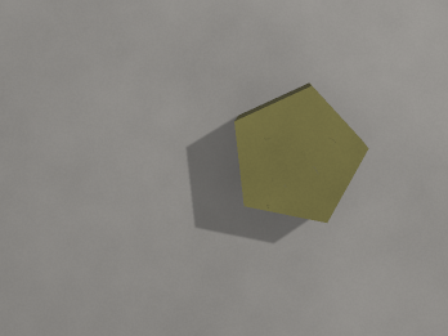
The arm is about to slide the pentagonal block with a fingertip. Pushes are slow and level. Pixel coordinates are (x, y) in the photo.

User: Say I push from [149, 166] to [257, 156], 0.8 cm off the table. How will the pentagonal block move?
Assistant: It slides along with almost no turn.
